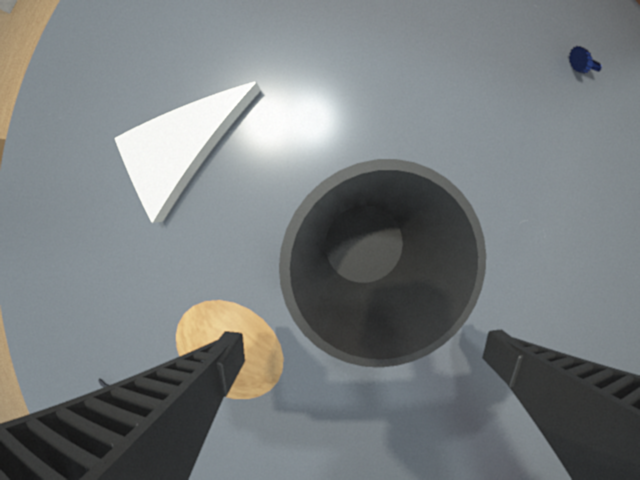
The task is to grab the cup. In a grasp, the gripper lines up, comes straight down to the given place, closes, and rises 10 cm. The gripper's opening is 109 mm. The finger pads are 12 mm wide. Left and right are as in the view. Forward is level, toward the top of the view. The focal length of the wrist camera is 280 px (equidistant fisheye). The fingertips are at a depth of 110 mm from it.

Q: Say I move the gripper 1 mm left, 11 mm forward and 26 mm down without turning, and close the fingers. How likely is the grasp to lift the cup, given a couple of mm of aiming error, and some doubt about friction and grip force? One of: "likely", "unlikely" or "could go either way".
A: could go either way
